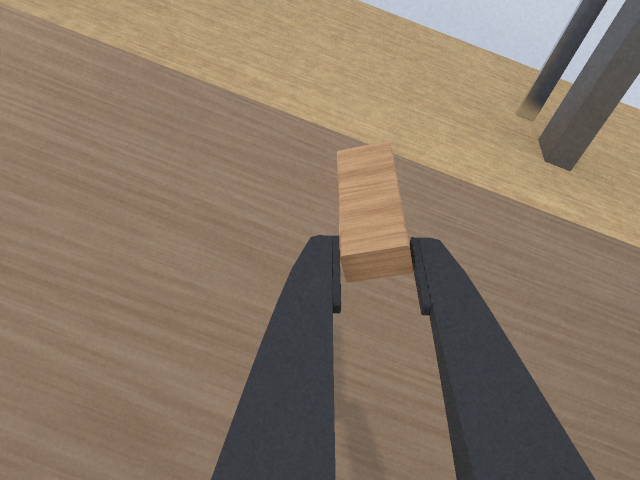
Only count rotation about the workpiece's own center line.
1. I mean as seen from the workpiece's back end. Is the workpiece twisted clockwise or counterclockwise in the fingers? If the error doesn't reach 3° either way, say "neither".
Counterclockwise
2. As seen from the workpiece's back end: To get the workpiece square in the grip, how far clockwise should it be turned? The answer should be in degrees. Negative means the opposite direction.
14
